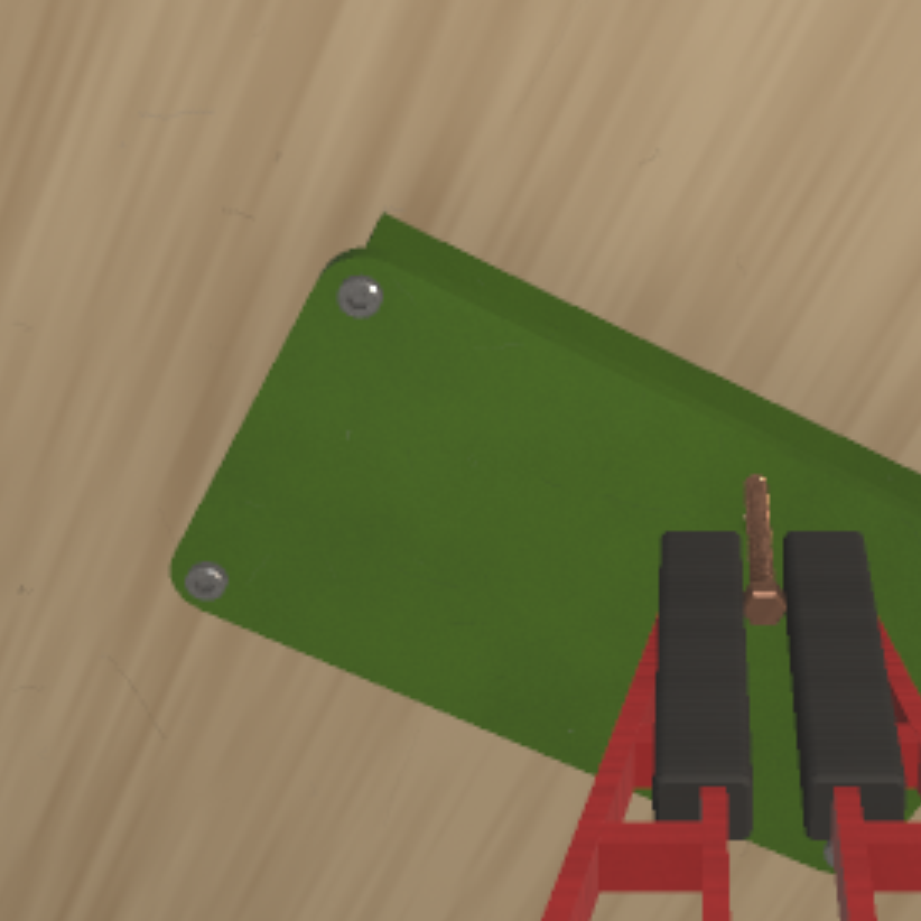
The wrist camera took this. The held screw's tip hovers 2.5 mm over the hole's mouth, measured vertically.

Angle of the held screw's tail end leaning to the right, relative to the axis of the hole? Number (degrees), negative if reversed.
0.0
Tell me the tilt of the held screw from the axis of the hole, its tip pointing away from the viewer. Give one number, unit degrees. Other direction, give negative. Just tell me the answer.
0.0
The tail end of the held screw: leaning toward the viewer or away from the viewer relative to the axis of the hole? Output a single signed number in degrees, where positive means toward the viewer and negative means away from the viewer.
0.0
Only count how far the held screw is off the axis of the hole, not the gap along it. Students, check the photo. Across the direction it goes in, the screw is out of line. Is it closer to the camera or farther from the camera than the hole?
Closer
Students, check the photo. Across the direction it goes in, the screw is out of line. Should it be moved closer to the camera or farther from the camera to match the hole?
Farther
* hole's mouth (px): (753, 523)
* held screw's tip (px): (755, 483)
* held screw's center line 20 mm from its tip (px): (762, 588)
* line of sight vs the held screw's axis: 36.0°
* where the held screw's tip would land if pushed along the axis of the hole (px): (754, 471)
